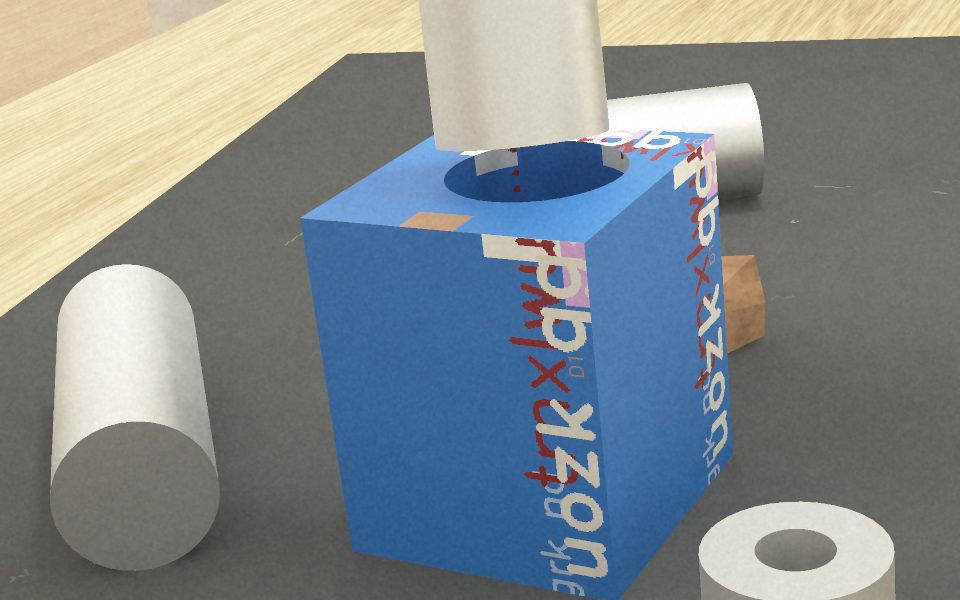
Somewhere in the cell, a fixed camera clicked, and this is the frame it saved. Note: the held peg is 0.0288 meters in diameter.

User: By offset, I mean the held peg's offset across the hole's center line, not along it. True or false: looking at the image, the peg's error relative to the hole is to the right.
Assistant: False
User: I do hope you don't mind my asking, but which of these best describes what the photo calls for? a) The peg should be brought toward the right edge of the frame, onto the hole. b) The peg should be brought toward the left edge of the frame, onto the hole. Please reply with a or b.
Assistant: a
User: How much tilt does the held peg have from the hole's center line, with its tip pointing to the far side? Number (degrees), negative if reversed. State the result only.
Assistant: -11.7
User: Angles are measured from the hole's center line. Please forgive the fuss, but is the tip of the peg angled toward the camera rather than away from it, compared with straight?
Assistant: Yes
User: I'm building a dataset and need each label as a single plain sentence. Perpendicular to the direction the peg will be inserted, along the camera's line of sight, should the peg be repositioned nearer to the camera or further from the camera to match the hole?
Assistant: It should be repositioned further from the camera.
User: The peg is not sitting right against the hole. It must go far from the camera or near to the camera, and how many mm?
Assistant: Far from the camera, by 1.5 mm.
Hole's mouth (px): (536, 170)
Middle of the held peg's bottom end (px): (522, 138)
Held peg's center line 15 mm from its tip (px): (512, 46)
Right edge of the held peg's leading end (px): (609, 128)
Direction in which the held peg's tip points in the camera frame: [0.11, 0.98, 0.18]
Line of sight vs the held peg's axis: 84.5 degrees
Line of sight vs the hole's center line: 71.7 degrees
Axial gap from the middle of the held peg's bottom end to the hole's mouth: 6.3 mm
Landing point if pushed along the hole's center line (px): (526, 174)
